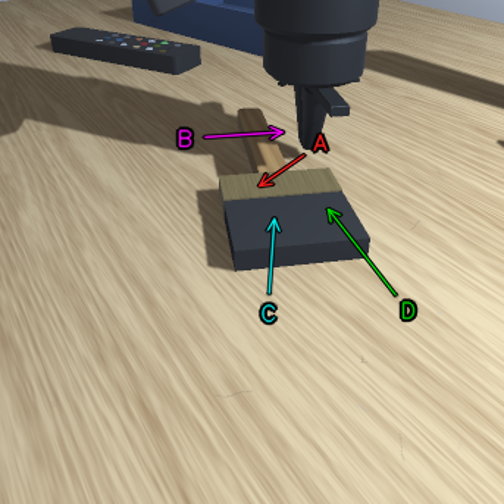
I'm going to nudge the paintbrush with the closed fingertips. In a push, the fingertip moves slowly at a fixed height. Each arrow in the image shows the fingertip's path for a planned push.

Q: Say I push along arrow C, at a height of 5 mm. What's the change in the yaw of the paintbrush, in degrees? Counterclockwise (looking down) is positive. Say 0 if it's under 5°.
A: 0
